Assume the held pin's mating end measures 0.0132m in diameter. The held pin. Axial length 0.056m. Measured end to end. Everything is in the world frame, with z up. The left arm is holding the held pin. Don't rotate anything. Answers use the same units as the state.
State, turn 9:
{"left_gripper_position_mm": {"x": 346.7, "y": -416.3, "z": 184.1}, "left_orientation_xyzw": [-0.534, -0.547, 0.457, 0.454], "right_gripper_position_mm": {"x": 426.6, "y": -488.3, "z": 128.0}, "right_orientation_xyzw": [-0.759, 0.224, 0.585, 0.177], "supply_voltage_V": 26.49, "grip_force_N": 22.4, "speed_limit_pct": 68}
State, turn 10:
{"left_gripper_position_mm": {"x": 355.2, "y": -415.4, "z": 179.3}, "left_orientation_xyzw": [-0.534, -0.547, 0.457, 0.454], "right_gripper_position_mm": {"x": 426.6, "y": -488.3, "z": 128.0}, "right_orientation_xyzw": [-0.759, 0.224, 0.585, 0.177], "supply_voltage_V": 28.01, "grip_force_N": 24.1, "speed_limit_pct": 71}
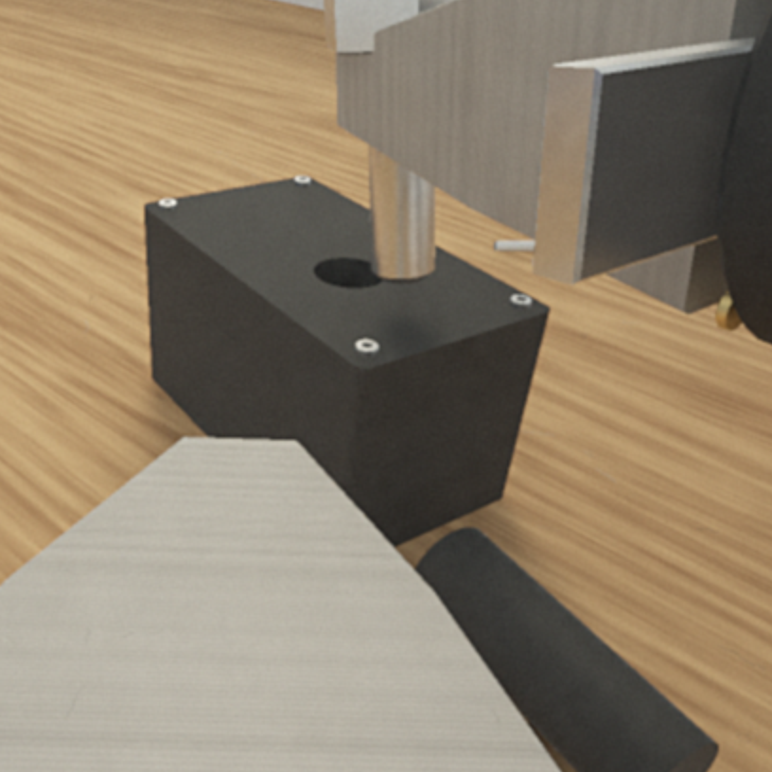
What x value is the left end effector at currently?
355.2 mm

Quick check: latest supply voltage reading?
28.01 V

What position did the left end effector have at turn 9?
{"x": 346.7, "y": -416.3, "z": 184.1}

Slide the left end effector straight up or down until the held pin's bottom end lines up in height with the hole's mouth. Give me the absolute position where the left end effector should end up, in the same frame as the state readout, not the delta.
{"x": 355.2, "y": -415.4, "z": 171.8}
